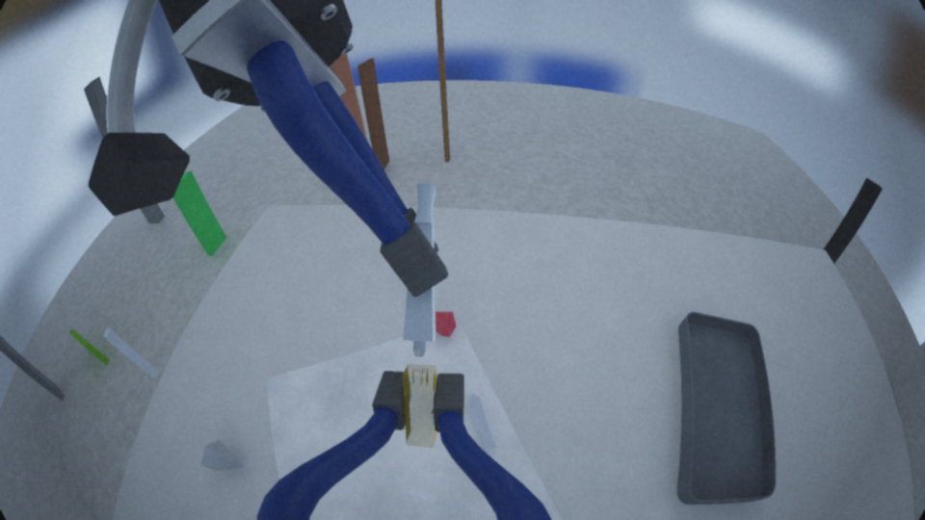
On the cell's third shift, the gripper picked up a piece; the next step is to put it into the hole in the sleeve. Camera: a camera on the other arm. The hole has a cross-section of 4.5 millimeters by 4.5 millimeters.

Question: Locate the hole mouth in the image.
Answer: (420, 369)
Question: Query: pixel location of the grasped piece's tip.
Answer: (419, 356)
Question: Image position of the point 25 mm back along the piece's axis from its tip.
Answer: (421, 278)
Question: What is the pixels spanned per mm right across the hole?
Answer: 3.2
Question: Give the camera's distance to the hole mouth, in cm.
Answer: 10.5 cm
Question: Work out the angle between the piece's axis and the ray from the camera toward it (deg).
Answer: 85.6
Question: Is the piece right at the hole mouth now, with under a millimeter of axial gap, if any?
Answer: no
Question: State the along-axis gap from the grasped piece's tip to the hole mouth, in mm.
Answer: 4
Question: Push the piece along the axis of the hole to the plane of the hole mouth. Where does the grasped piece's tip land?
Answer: (419, 369)
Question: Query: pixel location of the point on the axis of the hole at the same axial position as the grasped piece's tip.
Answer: (419, 356)
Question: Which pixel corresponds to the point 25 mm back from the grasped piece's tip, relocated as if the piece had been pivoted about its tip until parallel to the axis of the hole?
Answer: (418, 277)
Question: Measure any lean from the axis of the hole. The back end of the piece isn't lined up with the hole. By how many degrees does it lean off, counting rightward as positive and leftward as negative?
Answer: +2.2°
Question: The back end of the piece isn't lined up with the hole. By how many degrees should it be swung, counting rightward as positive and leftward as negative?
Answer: -2.2°
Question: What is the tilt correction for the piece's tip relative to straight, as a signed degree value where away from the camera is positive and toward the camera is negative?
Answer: +15.9°
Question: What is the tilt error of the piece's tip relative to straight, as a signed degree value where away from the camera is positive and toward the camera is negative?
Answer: -15.9°
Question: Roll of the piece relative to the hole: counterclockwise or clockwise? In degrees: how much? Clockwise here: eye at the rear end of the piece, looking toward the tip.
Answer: Can't tell exactly from this view: probably between 26.0° clockwise and 11.0° counterclockwise. I'd look again from closer, or from another side.
